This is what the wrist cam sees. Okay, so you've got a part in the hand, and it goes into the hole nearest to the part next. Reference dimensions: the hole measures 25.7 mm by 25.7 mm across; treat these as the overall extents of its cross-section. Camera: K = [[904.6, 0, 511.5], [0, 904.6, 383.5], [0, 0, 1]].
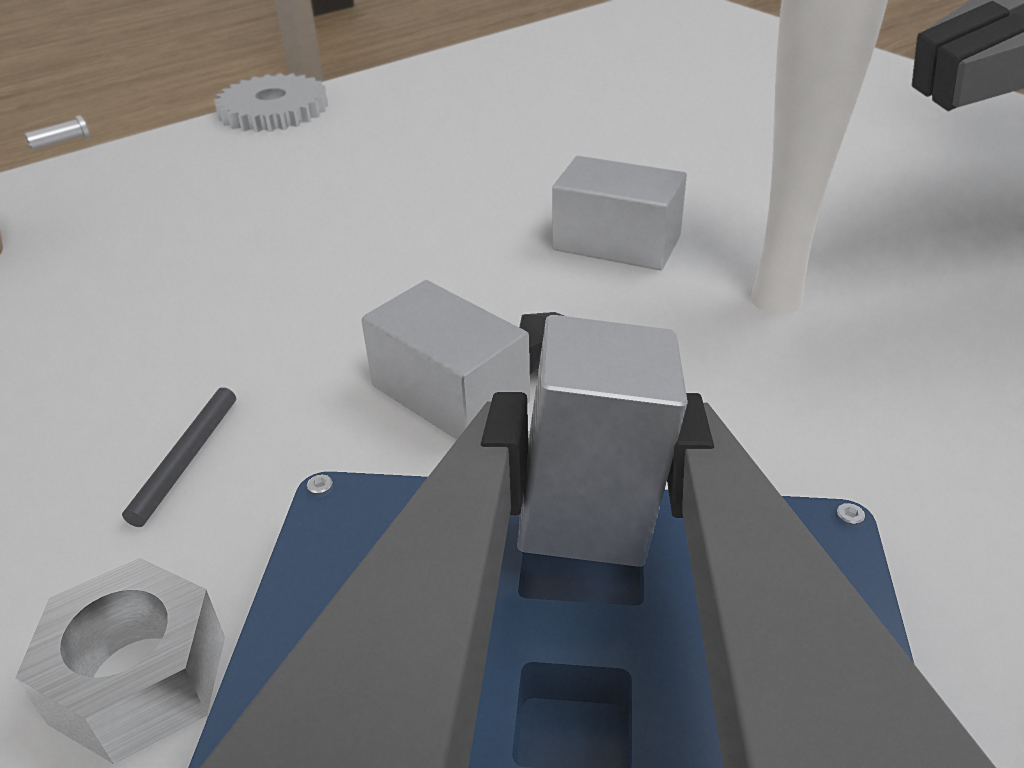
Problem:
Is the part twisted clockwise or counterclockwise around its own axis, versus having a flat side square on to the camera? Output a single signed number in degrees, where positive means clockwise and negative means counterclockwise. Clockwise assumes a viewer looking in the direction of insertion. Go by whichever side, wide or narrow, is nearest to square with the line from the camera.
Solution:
-7
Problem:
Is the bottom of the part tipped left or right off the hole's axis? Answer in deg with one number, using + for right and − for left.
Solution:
-7
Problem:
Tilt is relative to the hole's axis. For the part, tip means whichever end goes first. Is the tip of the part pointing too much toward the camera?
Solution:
Yes
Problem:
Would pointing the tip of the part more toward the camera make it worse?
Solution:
Yes
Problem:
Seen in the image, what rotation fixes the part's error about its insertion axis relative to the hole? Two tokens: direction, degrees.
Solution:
clockwise 2
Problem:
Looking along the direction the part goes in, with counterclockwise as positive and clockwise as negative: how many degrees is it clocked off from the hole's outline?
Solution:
2°
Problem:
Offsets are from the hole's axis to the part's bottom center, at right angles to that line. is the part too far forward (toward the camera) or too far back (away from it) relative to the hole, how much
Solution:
too far forward, 1 mm
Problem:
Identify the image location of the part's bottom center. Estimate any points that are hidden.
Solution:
(581, 516)
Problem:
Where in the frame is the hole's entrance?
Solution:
(582, 552)
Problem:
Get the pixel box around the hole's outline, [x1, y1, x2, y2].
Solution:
[517, 504, 644, 606]
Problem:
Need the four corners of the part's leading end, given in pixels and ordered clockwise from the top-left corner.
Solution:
(525, 471), (637, 485), (642, 567), (518, 551)
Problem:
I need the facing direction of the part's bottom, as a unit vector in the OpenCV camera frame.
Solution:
[-0.10, 0.82, 0.56]
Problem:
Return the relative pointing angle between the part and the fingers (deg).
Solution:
80
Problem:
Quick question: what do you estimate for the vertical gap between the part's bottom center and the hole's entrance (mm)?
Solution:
12
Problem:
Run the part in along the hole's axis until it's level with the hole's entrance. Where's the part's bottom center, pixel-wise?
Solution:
(580, 556)
